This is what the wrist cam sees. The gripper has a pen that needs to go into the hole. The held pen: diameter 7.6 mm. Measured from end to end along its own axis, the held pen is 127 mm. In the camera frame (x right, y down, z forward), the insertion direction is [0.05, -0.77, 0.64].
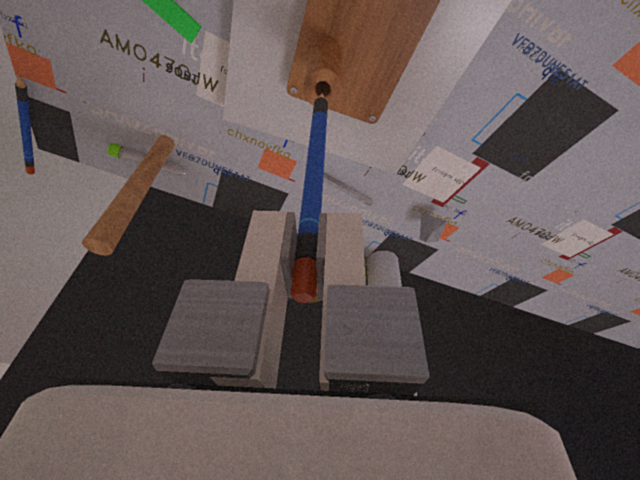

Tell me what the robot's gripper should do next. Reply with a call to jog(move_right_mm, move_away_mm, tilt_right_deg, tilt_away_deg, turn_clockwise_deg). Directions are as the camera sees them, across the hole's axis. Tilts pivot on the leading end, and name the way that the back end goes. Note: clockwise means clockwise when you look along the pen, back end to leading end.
jog(0.2, -0.2, 0, 0, 0)
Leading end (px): (321, 94)
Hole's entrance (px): (322, 89)
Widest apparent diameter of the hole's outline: 16 px
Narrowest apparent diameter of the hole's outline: 16 px
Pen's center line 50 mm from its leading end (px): (317, 145)
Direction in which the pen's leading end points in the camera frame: [0.05, -0.77, 0.63]
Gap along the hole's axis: 5 mm
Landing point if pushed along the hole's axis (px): (322, 90)
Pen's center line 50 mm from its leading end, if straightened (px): (316, 145)
